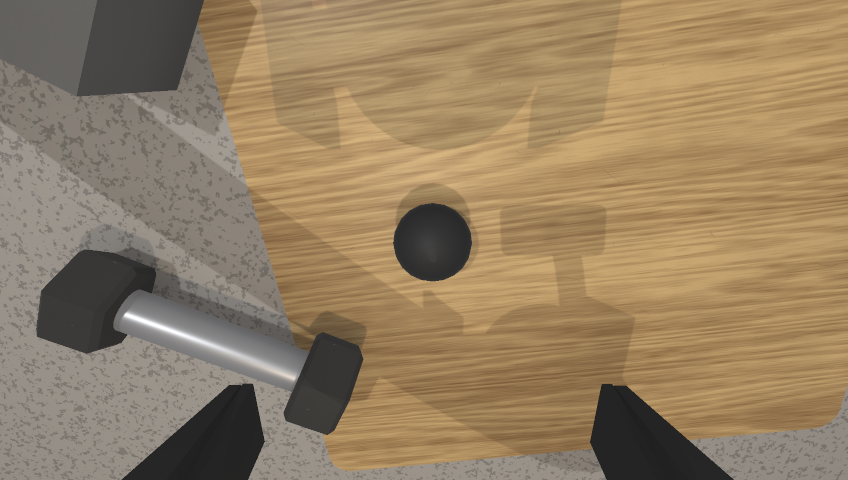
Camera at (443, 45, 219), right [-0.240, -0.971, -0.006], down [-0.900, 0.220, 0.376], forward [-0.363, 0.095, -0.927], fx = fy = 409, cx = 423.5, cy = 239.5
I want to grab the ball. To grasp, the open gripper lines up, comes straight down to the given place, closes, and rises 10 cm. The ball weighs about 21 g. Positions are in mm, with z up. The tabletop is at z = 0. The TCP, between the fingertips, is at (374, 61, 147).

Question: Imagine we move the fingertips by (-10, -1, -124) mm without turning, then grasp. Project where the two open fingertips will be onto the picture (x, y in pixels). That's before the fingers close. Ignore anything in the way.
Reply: (359, 243) and (506, 243)

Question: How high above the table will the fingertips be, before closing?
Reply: 23 mm

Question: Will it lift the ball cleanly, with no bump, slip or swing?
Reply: Yes.

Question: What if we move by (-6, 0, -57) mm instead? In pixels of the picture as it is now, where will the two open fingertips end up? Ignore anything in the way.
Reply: (325, 304) and (536, 304)

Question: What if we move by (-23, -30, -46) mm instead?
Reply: (417, 344) and (638, 344)

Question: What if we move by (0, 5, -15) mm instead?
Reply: (264, 371) and (553, 371)

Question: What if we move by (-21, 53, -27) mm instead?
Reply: (163, 425) and (400, 425)

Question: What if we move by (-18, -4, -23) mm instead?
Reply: (324, 396) and (582, 396)

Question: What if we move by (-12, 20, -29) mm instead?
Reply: (251, 380) and (496, 380)

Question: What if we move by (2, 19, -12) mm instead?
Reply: (205, 384) and (501, 384)
